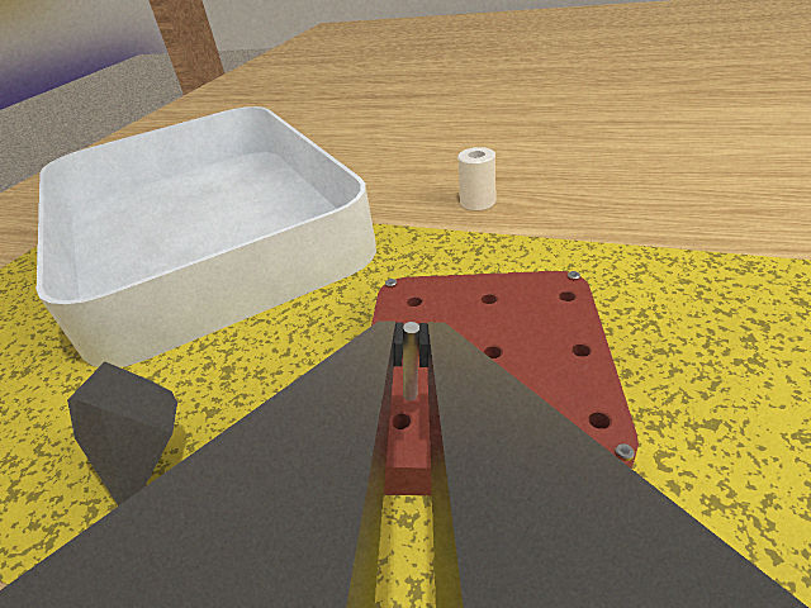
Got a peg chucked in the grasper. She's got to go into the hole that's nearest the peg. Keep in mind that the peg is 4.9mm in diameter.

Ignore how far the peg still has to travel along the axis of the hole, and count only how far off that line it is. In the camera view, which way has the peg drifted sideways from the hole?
To the right
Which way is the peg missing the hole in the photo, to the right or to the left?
It's missing it to the right.
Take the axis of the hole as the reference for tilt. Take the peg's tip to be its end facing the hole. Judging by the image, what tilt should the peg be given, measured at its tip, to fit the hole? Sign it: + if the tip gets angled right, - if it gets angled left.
7°
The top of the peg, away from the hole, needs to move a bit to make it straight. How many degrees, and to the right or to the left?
7° to the left
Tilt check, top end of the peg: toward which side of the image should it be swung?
Left
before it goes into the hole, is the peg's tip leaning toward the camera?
no
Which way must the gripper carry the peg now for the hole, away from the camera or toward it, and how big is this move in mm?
Toward the camera, 4 mm.
